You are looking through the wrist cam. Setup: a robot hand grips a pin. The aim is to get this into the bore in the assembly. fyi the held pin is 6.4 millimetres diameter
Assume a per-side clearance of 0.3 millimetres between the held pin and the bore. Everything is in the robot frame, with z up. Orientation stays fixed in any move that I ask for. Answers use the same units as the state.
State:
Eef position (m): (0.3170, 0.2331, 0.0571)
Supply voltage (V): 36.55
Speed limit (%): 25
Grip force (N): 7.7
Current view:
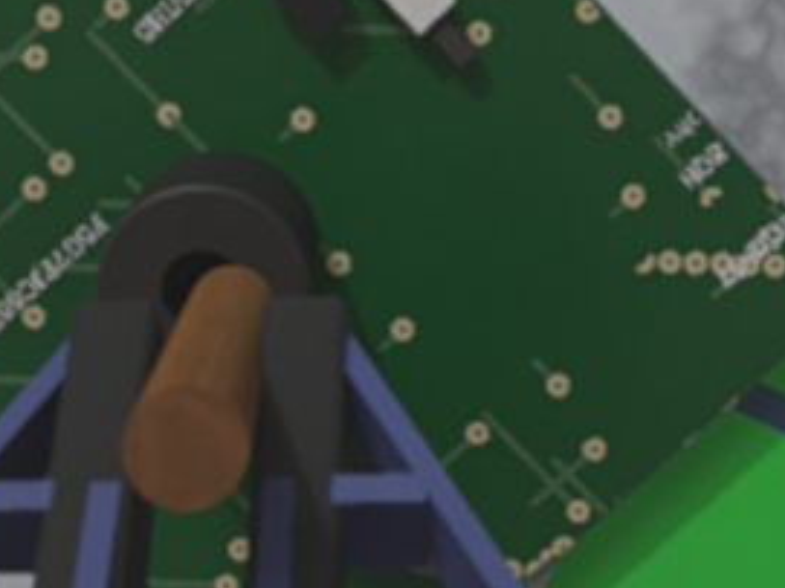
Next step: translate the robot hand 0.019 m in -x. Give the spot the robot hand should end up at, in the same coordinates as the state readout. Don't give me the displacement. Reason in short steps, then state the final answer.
Now at (0.3170, 0.2331, 0.0571)
Move by (-0.0190, 0.0000, 0.0000)
x: 0.3170 - 0.0190 = 0.2980
y: 0.2331 + 0.0000 = 0.2331
z: 0.0571 + 0.0000 = 0.0571
Answer: (0.2980, 0.2331, 0.0571)

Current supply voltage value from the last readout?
36.55 V
